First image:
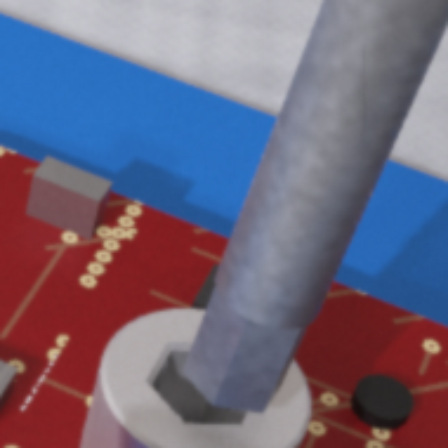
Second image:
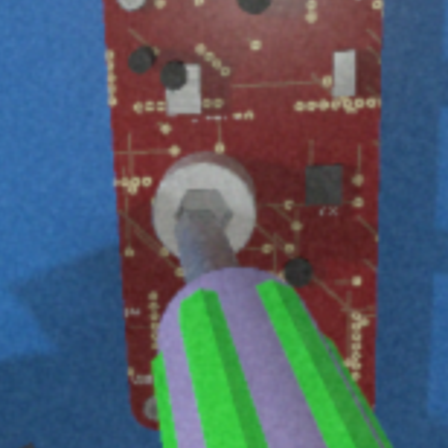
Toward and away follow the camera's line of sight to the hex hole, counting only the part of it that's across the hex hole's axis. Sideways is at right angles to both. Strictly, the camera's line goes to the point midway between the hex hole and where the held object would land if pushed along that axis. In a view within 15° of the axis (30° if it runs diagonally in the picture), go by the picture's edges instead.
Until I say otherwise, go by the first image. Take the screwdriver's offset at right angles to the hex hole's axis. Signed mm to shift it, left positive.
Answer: 2 mm

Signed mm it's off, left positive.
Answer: -2 mm

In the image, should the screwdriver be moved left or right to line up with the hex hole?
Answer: Left

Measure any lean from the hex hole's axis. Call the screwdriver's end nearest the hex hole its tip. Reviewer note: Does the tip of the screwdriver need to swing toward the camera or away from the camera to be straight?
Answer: The tip needs to swing 8.6° away from the camera.

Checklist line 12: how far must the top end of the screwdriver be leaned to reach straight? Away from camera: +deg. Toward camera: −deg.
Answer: -8.6°

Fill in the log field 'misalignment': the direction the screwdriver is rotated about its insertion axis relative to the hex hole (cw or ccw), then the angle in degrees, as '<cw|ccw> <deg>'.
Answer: cw 4.4

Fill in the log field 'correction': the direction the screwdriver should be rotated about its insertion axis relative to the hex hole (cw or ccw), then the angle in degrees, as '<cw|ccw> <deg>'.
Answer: ccw 4.4

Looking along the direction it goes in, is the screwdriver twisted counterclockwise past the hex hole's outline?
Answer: No.

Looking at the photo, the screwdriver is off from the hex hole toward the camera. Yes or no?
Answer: Yes

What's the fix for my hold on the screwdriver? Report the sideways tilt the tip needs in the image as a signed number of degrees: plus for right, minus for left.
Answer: 2.7°
